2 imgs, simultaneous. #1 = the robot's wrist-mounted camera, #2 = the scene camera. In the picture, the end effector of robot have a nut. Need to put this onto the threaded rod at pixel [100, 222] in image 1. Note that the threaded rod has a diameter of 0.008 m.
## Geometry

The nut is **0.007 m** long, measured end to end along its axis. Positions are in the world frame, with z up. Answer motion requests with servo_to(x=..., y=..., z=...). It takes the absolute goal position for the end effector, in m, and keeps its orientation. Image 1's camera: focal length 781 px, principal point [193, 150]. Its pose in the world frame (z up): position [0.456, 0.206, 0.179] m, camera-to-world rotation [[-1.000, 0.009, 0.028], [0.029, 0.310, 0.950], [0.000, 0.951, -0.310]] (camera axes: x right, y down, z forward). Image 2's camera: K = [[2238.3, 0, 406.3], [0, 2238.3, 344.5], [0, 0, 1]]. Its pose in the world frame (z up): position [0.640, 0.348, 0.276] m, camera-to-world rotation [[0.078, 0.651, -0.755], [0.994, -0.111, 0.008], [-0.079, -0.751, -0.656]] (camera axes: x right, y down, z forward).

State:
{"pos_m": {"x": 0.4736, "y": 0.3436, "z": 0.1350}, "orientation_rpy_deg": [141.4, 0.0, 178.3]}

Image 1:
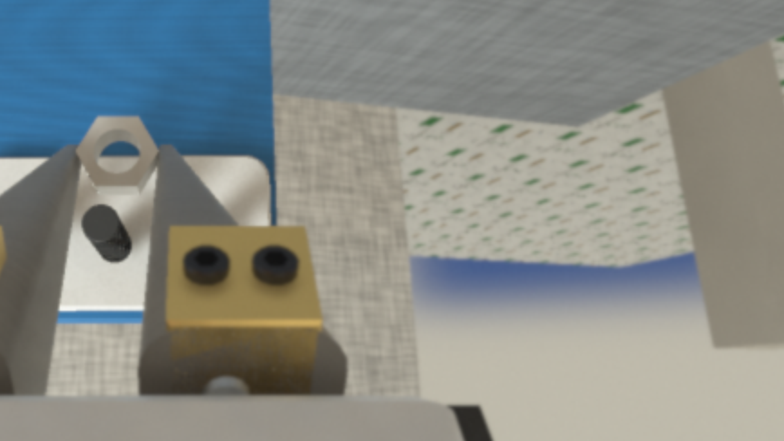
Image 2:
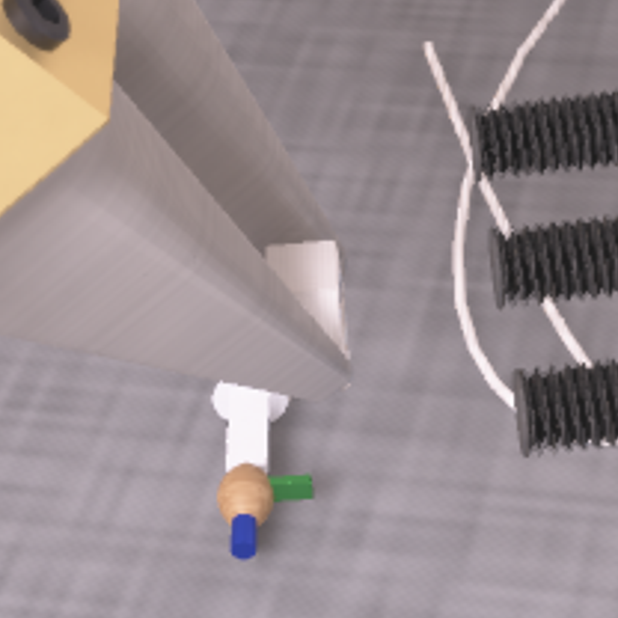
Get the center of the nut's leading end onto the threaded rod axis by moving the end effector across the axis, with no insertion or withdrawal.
servo_to(x=0.4792, y=0.3436, z=0.1432)
